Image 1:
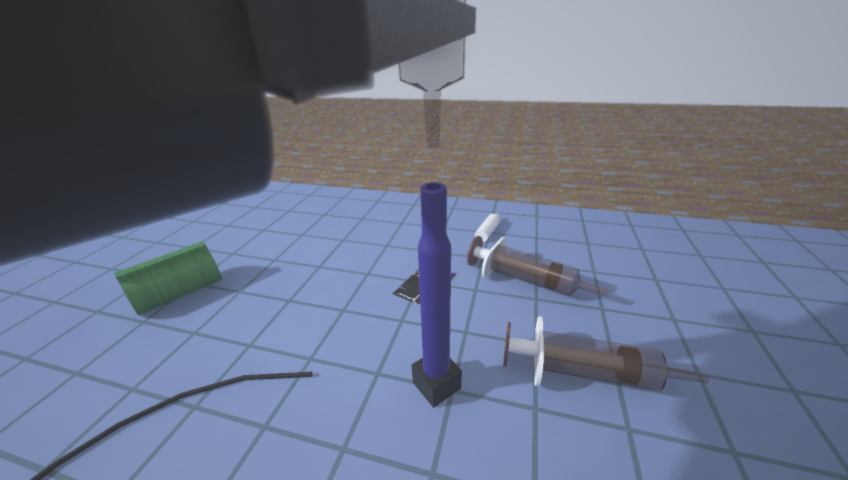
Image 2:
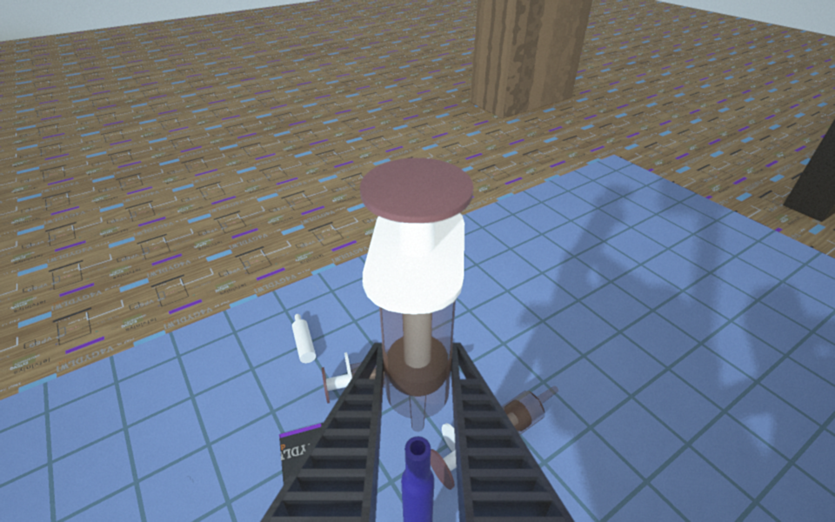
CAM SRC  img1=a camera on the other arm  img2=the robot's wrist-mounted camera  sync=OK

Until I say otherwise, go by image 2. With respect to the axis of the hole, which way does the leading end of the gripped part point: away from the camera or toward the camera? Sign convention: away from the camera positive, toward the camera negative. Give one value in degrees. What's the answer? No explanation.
0
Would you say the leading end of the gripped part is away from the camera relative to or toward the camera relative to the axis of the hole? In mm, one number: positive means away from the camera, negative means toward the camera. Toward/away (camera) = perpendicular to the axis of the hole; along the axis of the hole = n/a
0
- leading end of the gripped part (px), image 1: (433, 146)
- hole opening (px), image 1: (433, 186)
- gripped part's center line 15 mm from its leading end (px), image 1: (432, 93)
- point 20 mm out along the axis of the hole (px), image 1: (432, 123)
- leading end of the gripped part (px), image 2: (417, 425)
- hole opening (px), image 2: (417, 447)
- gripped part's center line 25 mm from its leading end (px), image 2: (417, 377)
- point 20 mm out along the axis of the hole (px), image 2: (417, 414)
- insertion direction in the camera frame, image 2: [0.00, 0.76, 0.64]
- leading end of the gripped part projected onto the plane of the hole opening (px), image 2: (417, 447)
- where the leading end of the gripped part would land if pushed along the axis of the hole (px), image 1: (433, 186)
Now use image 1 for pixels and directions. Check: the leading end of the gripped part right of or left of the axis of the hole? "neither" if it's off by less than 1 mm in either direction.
neither
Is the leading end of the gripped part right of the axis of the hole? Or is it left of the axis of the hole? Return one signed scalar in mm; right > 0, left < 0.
0
